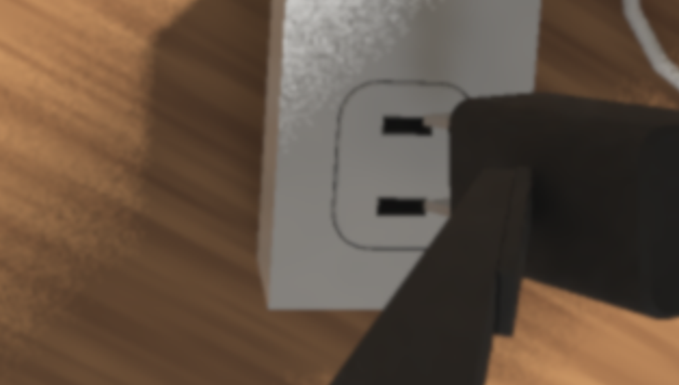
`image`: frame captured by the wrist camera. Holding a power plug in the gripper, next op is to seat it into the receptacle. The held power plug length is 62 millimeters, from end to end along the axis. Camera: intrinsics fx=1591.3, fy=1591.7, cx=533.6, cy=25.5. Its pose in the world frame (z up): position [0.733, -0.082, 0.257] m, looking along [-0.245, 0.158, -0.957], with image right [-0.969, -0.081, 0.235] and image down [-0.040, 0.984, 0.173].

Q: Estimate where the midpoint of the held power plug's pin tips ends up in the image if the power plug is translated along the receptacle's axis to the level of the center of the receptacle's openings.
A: [432, 148]
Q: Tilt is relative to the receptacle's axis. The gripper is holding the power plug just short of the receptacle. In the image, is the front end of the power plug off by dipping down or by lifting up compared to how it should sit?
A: down
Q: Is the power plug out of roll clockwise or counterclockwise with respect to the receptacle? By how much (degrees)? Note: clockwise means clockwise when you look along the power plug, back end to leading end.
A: 3° counterclockwise
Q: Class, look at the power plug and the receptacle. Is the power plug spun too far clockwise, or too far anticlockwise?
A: anticlockwise
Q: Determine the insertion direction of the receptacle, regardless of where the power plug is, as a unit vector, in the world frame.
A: [0.00, 0.00, -1.00]
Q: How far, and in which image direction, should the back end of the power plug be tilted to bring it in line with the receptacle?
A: 20° to the left
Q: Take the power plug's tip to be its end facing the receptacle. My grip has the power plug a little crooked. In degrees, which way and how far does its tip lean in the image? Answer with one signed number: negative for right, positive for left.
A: 20°
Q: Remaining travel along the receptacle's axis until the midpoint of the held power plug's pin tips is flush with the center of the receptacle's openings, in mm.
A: 7 mm
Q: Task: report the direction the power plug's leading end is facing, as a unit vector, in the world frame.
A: [0.33, 0.14, -0.93]
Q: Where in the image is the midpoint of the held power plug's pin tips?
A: [441, 160]
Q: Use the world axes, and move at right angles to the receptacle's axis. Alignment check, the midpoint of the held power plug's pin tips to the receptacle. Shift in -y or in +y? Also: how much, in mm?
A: 3 mm +y
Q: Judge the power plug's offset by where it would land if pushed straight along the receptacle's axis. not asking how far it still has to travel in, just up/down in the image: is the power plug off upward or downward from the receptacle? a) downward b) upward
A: b
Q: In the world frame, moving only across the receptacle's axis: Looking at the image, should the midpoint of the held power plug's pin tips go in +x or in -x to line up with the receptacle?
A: +x
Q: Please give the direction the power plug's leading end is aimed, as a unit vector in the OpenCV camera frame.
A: [-0.55, -0.04, 0.83]
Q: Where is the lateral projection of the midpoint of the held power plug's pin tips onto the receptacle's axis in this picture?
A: [412, 179]
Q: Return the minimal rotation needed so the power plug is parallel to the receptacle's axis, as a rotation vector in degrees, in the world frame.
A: [-8, 20, 0]
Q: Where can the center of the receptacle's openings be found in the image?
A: [404, 166]
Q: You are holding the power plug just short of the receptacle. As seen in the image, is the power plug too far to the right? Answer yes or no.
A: Yes
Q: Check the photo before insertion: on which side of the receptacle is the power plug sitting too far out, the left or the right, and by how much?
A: The right, 4 mm
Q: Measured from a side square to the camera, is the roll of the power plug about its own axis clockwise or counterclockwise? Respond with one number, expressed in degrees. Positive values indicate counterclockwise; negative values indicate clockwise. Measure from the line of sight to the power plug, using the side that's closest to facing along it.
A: 16
